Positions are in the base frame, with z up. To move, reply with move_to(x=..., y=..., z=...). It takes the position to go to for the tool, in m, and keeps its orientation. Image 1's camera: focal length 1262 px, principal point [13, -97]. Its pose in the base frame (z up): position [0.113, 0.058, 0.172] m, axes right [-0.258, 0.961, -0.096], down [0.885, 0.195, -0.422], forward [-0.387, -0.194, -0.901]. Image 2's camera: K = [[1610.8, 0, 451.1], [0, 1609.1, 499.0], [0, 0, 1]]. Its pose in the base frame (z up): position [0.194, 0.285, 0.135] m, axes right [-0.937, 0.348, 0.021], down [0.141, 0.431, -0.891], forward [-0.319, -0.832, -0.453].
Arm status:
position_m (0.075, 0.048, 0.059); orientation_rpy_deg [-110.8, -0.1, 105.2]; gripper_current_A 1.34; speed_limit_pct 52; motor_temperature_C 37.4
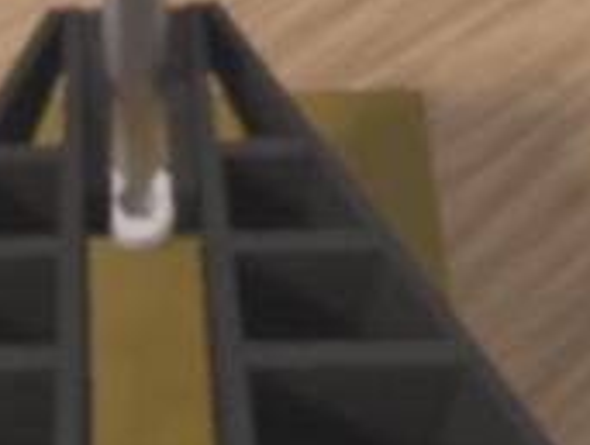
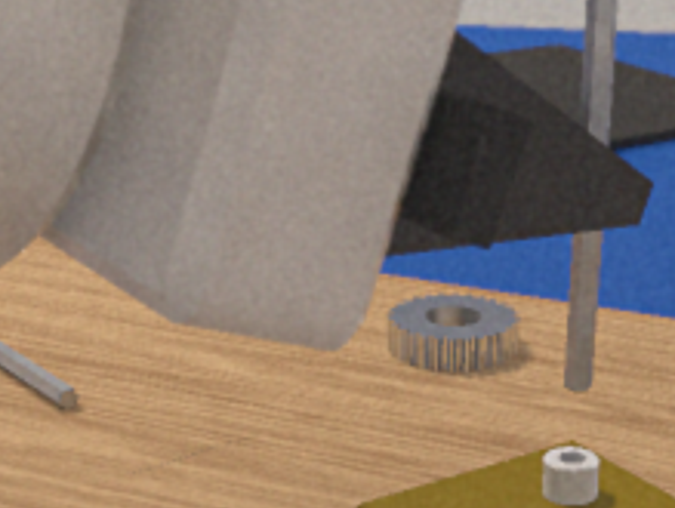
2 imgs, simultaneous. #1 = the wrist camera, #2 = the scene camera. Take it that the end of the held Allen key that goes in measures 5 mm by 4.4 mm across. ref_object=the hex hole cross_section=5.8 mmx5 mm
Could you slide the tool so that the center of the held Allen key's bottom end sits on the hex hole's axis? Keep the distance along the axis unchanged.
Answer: move_to(x=0.075, y=0.048, z=0.059)
